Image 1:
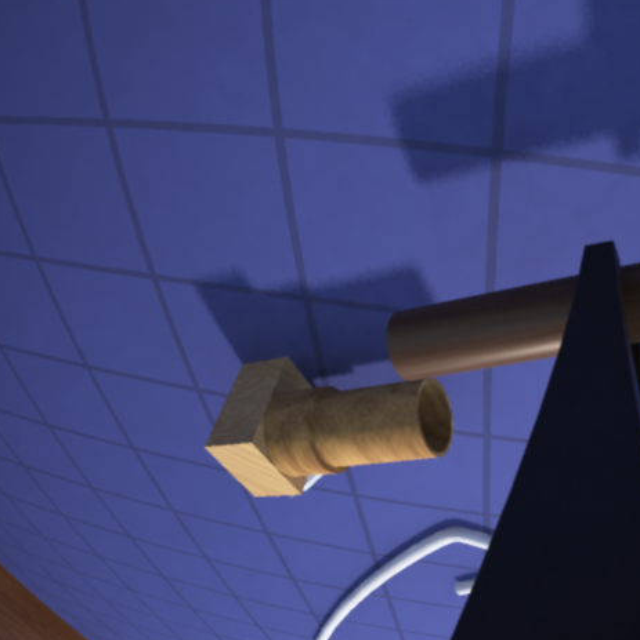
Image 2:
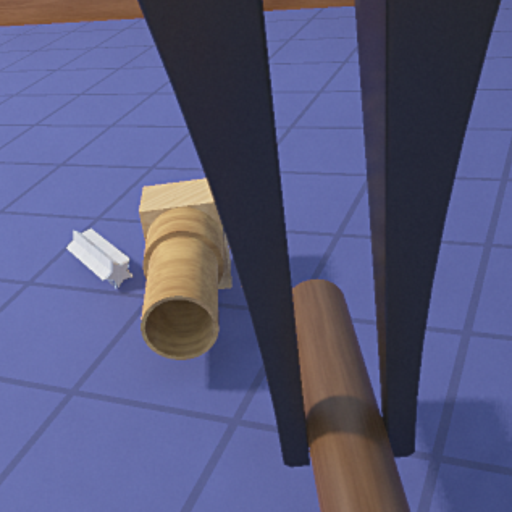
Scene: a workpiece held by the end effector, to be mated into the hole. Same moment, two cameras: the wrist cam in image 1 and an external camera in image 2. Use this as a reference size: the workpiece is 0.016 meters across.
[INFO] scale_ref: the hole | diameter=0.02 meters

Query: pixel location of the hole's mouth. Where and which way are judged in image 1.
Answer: x=435, y=417

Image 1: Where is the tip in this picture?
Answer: x=404, y=345

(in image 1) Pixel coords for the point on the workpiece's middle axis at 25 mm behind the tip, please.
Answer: x=505, y=327

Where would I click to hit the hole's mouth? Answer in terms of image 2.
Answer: x=179, y=328

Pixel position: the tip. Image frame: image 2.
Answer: x=314, y=305

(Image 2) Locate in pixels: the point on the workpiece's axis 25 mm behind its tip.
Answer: x=328, y=362

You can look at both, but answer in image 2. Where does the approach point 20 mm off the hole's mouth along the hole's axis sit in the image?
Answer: x=176, y=371

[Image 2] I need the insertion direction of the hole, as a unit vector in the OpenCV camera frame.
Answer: [0.02, -0.51, 0.86]

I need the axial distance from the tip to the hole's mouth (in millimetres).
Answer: 12.6

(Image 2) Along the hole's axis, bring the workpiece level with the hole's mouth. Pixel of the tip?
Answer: x=309, y=280

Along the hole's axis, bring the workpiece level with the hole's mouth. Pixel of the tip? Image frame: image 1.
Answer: x=358, y=353

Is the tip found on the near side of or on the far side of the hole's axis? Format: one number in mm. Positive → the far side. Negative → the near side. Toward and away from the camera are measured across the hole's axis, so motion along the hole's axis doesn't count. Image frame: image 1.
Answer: -35.0

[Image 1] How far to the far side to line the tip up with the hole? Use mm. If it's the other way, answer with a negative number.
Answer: 35.0

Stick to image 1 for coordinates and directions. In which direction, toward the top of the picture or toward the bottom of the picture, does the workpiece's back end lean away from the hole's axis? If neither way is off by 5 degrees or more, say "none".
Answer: none

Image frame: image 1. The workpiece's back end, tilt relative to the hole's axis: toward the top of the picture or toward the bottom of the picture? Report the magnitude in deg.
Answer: 0.4 degrees up
